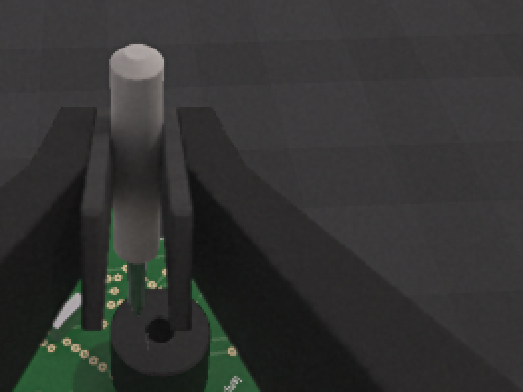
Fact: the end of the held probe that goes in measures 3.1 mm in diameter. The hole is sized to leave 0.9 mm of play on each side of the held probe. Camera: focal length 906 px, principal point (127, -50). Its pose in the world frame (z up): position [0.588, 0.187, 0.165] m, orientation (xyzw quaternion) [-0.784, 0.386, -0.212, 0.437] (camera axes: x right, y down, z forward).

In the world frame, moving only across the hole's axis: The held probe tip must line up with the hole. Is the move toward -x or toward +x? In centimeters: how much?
0.45 cm +x
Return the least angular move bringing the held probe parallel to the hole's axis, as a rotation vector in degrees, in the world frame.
[0, 0, 0]
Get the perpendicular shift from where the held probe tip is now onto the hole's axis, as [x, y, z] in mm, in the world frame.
[4.5, -1.9, 0.0]
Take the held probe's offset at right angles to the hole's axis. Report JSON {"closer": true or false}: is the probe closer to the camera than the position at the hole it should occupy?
{"closer": true}
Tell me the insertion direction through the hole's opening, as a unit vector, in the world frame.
[0.00, 0.00, -1.00]
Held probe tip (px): (136, 316)
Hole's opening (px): (160, 328)
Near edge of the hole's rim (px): (160, 340)
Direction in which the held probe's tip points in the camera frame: [0.00, 0.85, 0.53]
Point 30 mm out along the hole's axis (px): (163, 211)
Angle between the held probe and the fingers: 64 degrees
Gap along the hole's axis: 0.67 cm
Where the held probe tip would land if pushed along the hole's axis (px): (136, 340)
